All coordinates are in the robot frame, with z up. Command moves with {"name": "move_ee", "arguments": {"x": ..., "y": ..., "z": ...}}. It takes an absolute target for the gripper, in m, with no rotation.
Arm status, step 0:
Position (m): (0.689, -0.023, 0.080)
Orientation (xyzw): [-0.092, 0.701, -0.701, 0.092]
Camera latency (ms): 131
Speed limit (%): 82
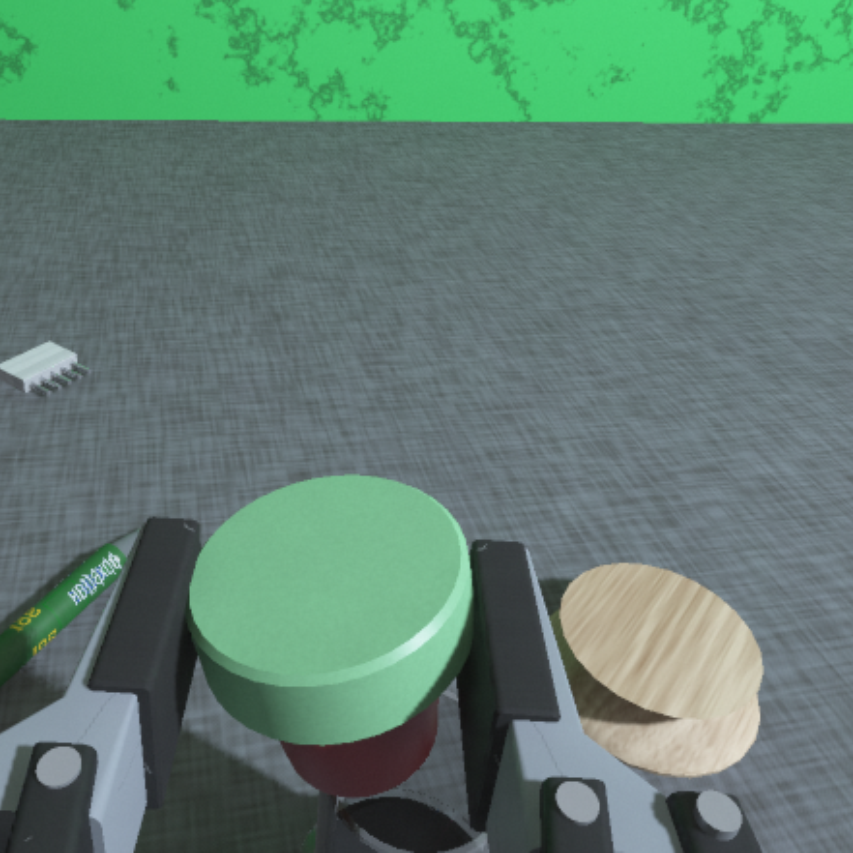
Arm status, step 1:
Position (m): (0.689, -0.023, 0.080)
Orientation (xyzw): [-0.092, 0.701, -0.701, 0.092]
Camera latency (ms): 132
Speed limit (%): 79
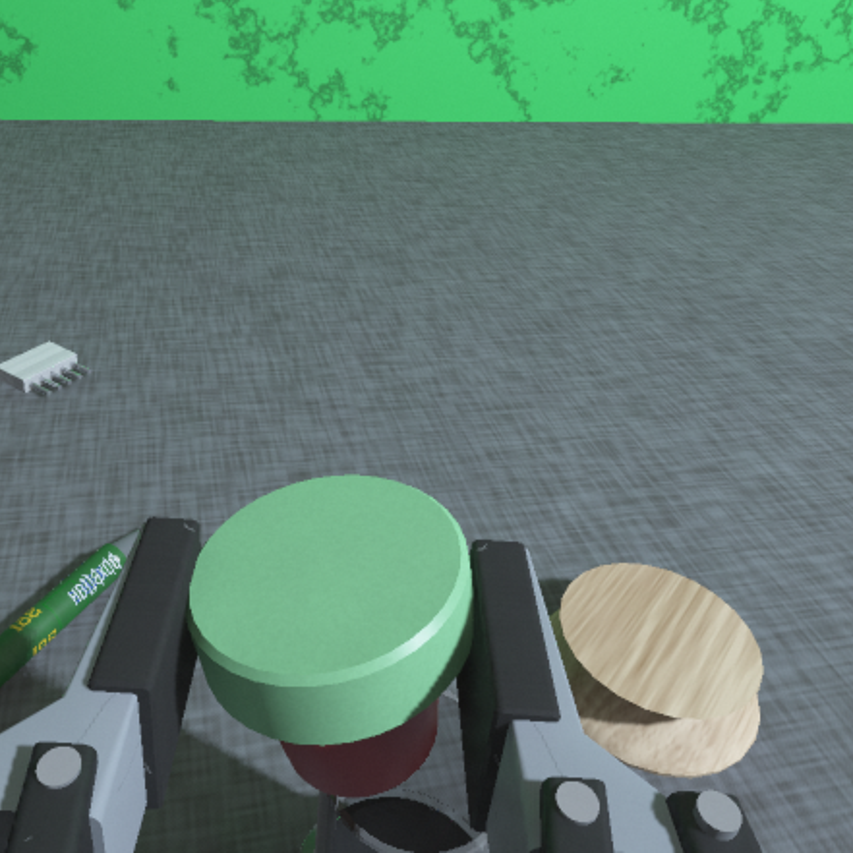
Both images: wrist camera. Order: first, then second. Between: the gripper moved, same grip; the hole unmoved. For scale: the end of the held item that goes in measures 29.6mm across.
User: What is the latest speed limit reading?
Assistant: 79%
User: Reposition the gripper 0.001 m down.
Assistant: {"name": "move_ee", "arguments": {"x": 0.689, "y": -0.023, "z": 0.079}}
